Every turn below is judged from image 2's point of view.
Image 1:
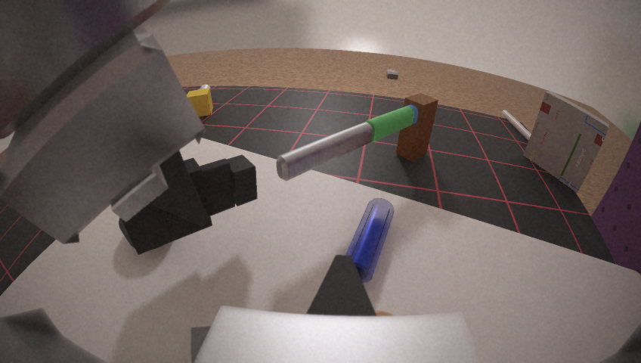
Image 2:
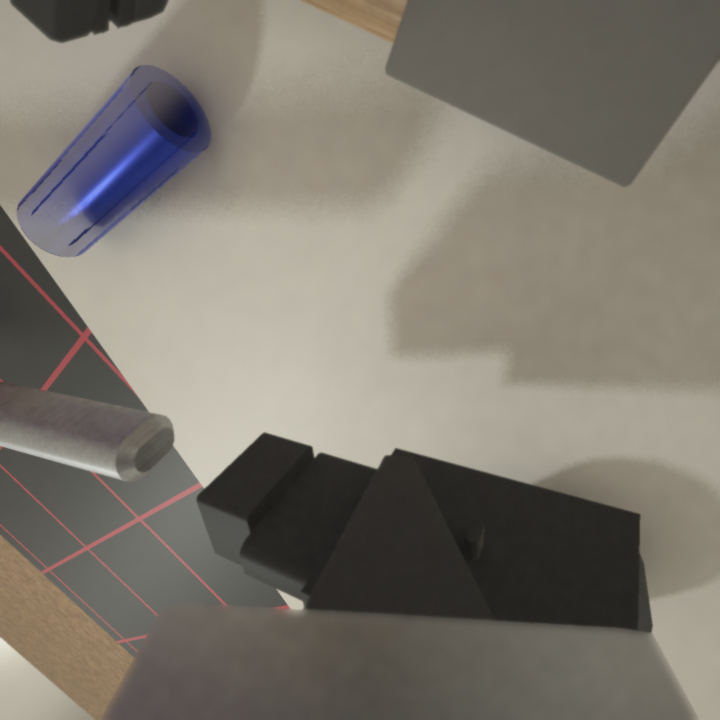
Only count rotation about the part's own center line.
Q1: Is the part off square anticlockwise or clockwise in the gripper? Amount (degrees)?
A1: 9° anticlockwise

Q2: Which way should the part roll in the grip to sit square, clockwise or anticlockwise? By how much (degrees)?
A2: 9° clockwise
